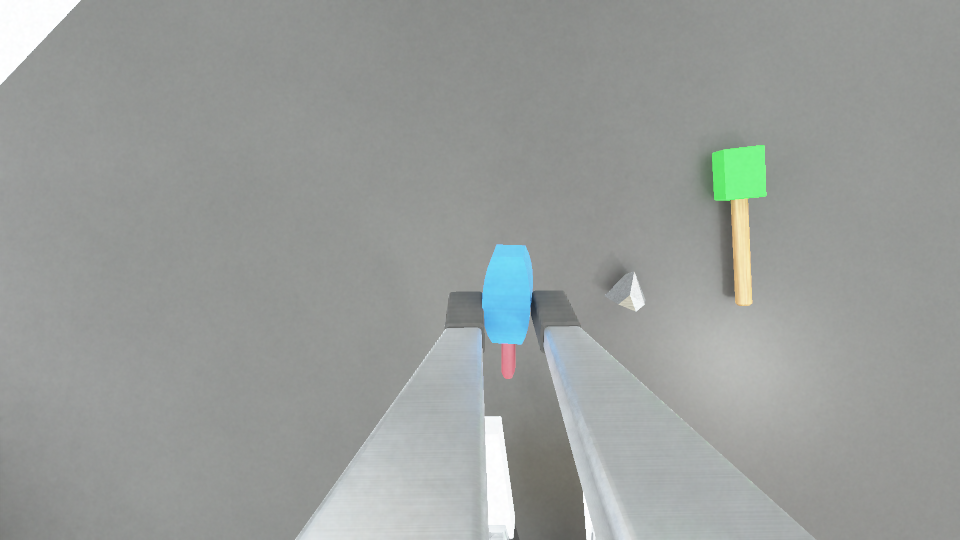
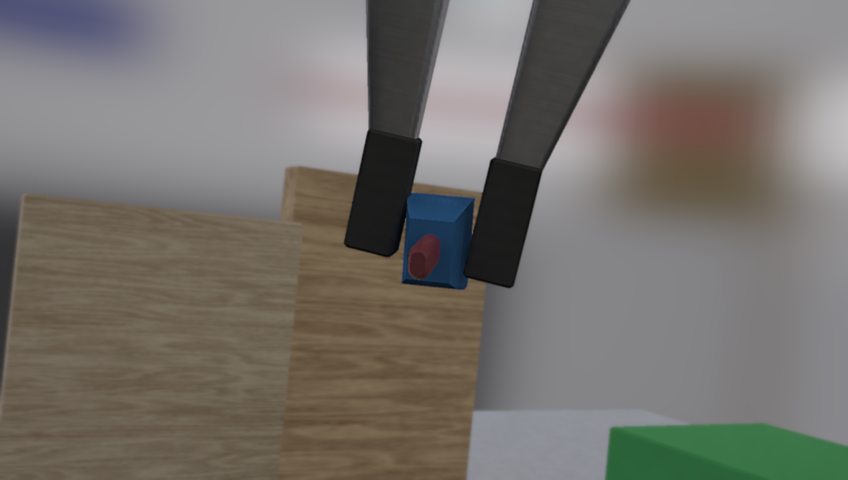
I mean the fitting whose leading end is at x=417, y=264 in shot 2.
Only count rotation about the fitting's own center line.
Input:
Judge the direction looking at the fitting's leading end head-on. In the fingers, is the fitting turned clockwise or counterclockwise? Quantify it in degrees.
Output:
9° counterclockwise

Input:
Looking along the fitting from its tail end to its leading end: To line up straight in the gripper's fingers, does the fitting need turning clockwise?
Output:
no

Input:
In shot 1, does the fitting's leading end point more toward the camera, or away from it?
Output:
away
